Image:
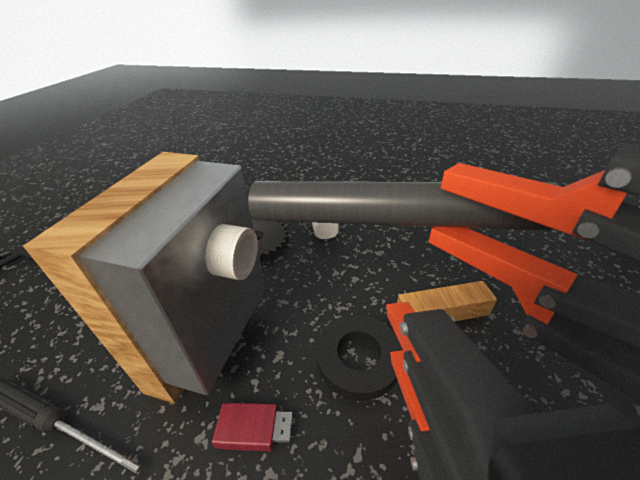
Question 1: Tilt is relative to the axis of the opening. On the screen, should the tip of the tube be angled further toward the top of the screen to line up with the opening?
Yes
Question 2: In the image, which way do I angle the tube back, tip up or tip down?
Tip up
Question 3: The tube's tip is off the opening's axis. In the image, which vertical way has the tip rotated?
Down
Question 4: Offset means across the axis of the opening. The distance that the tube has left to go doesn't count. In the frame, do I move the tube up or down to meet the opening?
down
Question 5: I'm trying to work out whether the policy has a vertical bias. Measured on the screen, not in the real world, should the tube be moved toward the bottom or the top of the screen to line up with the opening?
Bottom
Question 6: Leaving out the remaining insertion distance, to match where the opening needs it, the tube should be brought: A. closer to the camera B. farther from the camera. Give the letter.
B
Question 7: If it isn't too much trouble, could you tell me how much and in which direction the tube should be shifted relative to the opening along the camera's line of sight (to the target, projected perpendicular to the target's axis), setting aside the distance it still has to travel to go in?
13.8 mm away from the camera
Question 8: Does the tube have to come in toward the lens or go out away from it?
out
